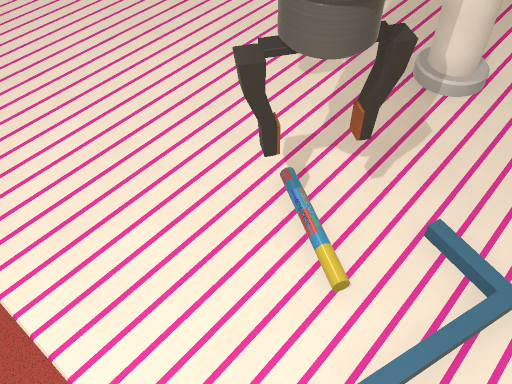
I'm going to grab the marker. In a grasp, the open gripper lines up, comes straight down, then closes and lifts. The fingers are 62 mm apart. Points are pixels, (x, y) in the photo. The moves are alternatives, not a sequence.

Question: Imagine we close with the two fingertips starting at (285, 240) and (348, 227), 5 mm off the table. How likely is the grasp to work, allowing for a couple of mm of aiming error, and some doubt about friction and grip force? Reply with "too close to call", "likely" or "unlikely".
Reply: likely

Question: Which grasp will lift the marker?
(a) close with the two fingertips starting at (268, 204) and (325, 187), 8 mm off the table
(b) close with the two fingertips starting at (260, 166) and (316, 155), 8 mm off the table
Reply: (a)

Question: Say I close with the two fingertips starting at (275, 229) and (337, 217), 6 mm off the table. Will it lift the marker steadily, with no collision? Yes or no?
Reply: Yes
